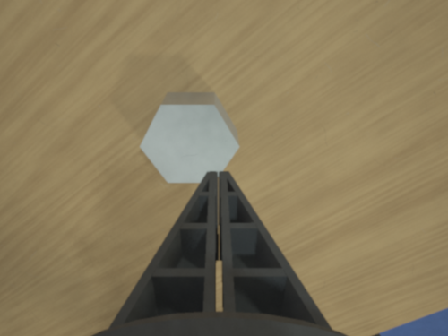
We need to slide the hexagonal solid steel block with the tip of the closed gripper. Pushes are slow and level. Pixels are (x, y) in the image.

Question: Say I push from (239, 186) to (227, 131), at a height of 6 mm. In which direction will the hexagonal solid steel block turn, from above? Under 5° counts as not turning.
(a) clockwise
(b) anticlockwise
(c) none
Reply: b
